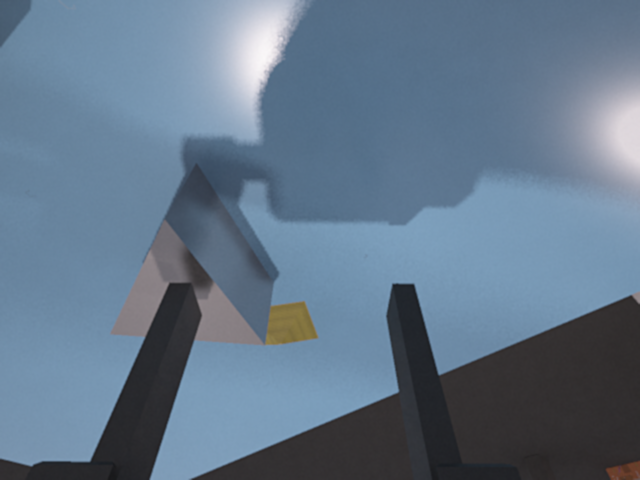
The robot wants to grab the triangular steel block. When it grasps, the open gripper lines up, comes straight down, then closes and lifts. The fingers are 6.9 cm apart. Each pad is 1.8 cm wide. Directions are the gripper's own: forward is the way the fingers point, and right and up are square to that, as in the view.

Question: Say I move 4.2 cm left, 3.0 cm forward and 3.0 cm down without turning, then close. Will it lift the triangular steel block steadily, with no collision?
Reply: No

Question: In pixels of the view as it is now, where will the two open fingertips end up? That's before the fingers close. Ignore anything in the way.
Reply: (141, 290) and (285, 290)
